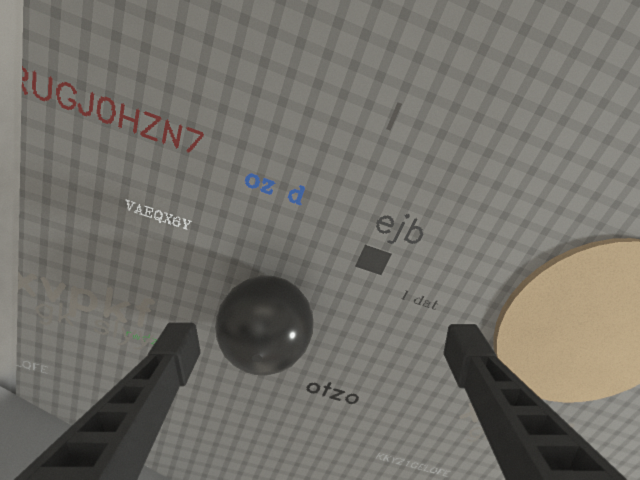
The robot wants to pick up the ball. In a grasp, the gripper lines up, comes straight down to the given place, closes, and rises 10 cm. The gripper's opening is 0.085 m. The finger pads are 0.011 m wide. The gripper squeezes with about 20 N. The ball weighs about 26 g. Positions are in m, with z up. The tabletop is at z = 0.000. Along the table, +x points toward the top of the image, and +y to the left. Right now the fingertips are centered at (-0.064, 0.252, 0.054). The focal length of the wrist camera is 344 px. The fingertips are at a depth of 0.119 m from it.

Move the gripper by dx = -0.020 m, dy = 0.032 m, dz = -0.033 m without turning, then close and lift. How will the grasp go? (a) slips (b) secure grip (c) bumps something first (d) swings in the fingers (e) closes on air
b

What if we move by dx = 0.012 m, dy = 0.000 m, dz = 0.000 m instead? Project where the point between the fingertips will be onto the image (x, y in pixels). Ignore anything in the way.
(321, 309)

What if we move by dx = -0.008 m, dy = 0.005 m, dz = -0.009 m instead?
(308, 341)

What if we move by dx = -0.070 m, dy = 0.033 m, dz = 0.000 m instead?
(244, 469)

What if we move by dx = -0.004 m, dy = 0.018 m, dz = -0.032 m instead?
(280, 298)
